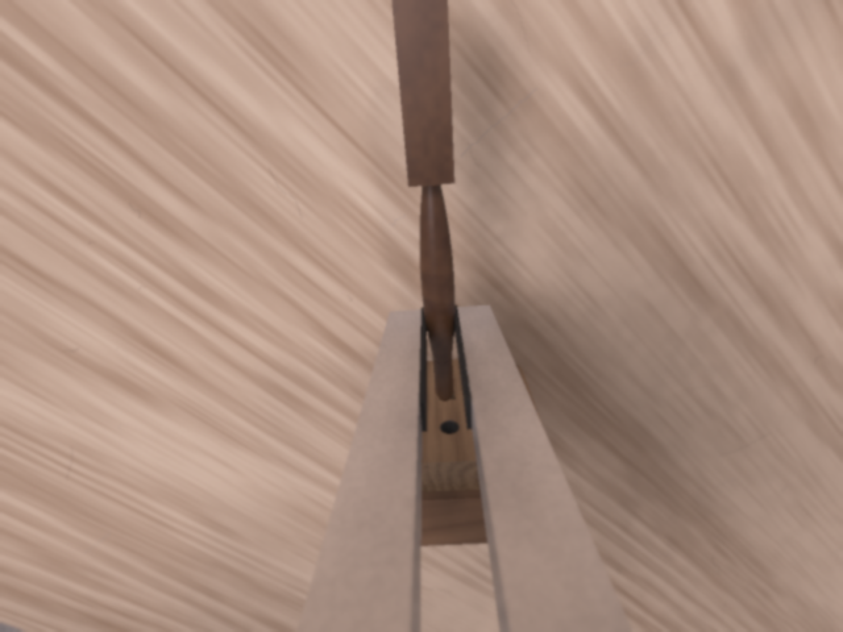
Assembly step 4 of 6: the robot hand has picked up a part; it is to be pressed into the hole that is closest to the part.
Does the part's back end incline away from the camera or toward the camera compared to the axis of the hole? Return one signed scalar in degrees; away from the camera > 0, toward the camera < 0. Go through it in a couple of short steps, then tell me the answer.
If it were straight, the part would be seen about 51° from end-on
It's seen about 52° from end-on
Its back end leans 52 - 51 = 1° away from the camera, so its tip points toward the camera
So: 1
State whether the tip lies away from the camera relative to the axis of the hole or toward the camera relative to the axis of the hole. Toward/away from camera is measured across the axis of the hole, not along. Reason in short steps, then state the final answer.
Tip at [445, 398], hole at [449, 427]
Gap along the axis ≈ 10.4 mm
Pushed straight in, it lands at [447, 430]
Its miss has a component of 2.9 px toward the camera
Scale that way ≈ 2.74 px/mm
Offset = 2.9 / 2.74 = 1.1 mm
So: toward
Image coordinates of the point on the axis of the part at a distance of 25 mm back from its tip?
[439, 306]
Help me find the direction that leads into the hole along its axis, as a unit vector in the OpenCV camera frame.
[0.08, 0.89, 0.46]
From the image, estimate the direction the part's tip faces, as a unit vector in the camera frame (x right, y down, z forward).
[0.08, 0.89, 0.45]
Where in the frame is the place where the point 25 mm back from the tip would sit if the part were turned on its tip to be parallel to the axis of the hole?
[439, 306]
